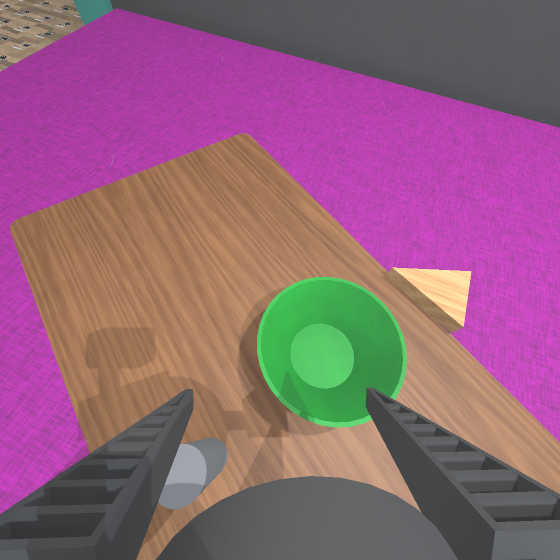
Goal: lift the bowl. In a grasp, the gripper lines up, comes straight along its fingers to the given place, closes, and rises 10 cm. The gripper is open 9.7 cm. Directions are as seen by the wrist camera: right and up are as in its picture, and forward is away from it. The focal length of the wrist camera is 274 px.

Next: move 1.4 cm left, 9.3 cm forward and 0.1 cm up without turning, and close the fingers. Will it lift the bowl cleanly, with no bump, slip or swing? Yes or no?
No

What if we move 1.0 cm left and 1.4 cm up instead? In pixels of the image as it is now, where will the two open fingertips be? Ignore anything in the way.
(175, 374) and (349, 373)

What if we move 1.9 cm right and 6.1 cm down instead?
(228, 508) and (399, 503)
